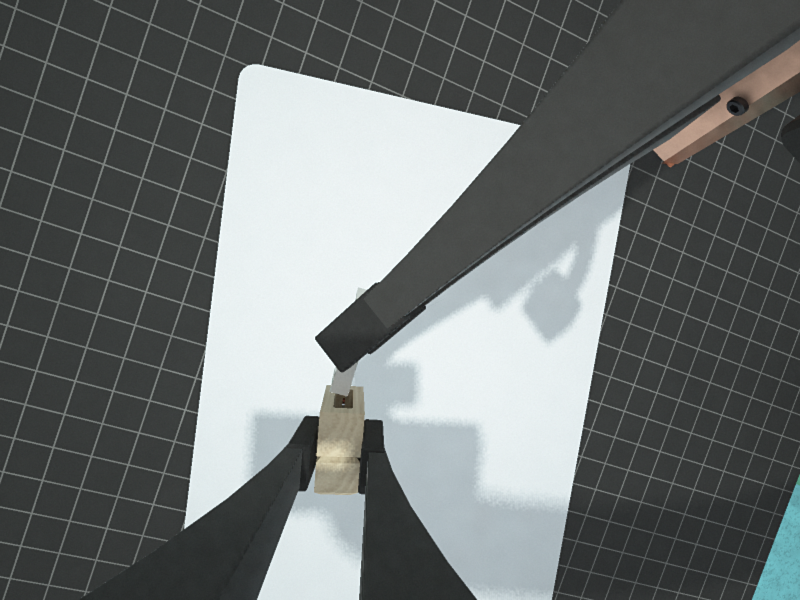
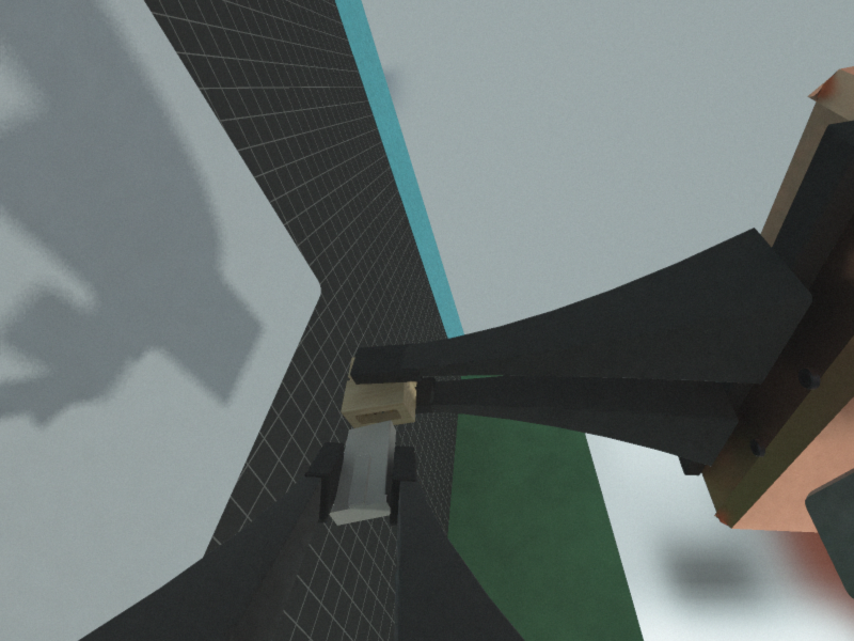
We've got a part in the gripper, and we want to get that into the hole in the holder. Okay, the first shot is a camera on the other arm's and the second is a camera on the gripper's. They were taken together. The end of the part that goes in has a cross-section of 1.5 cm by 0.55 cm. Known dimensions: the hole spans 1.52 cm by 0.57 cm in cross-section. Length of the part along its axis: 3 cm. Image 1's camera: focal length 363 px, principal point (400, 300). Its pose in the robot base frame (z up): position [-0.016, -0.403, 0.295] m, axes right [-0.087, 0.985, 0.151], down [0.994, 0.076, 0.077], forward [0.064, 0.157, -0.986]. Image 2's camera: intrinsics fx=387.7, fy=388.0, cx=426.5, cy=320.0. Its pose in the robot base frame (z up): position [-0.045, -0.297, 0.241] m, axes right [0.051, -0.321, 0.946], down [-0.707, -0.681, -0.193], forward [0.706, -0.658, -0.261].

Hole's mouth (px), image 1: (343, 398)
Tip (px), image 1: (340, 383)
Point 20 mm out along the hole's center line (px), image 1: (349, 333)
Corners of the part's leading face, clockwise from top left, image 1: (333, 372), (349, 376), (347, 397), (329, 392)
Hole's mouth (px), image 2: (378, 417)
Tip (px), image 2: (372, 429)
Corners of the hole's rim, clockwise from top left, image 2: (354, 416), (396, 409), (402, 418), (361, 424)
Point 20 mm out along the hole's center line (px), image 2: (371, 475)
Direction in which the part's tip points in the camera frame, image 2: [-0.02, -0.52, 0.85]
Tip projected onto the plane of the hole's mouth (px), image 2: (373, 420)
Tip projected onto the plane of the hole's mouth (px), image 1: (339, 394)
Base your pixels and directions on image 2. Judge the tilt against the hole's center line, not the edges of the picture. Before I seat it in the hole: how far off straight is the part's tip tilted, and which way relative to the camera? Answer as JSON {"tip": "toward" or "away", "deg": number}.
{"tip": "away", "deg": 13}
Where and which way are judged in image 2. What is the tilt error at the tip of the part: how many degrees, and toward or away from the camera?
13° away from the camera
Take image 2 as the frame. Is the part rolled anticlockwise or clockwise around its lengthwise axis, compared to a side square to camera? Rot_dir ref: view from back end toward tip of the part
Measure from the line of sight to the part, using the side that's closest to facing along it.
Anticlockwise
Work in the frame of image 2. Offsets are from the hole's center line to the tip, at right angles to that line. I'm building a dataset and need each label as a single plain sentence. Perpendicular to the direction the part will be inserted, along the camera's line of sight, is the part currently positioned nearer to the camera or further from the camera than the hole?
It is positioned further from the camera.
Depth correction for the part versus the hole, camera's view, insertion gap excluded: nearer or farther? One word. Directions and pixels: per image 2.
nearer
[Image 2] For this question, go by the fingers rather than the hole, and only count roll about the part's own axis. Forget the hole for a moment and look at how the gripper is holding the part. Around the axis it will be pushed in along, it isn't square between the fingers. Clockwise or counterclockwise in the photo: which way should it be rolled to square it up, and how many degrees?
clockwise, 22 degrees
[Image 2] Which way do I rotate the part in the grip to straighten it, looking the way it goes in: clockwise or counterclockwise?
clockwise
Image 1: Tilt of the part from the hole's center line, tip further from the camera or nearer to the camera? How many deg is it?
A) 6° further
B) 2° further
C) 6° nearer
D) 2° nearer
A
